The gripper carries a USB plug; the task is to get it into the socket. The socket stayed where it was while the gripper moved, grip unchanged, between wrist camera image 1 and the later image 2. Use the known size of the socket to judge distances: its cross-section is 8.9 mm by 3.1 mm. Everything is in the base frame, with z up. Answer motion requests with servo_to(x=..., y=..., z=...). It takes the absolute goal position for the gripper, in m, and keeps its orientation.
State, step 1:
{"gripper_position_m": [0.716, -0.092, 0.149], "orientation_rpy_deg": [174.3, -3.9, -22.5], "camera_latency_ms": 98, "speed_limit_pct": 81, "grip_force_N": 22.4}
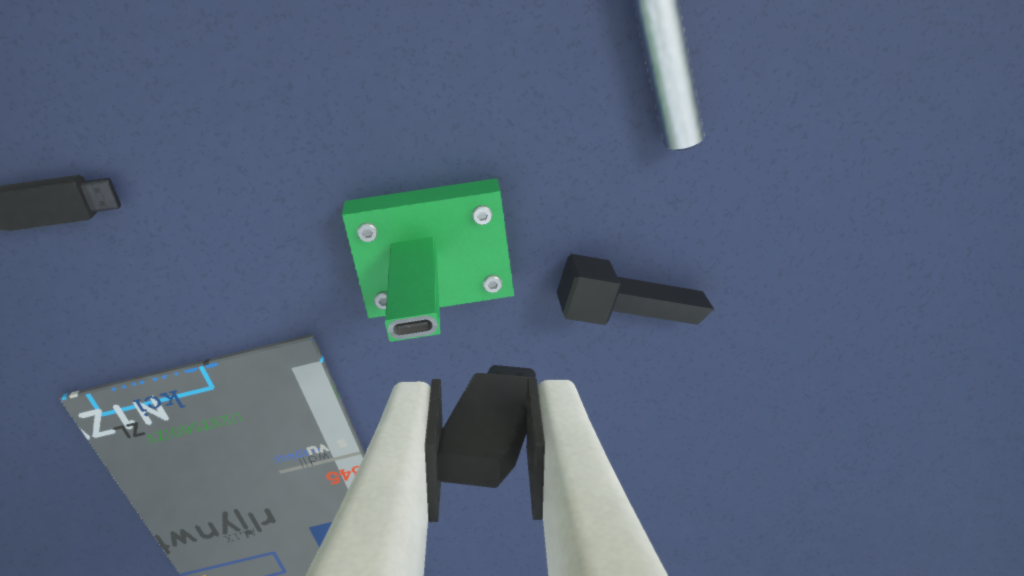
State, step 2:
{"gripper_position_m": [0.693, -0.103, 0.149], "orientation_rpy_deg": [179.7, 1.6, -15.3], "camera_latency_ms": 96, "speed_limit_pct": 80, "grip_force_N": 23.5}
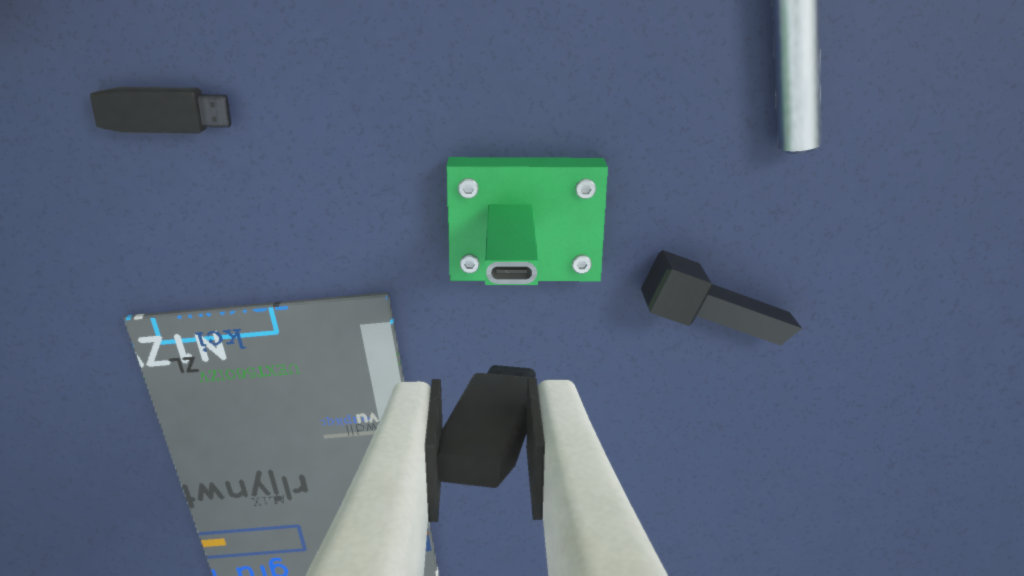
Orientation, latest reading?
[179.7, 1.6, -15.3]

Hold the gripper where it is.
servo_to(x=0.693, y=-0.103, z=0.149)

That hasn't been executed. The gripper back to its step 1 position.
servo_to(x=0.716, y=-0.092, z=0.149)
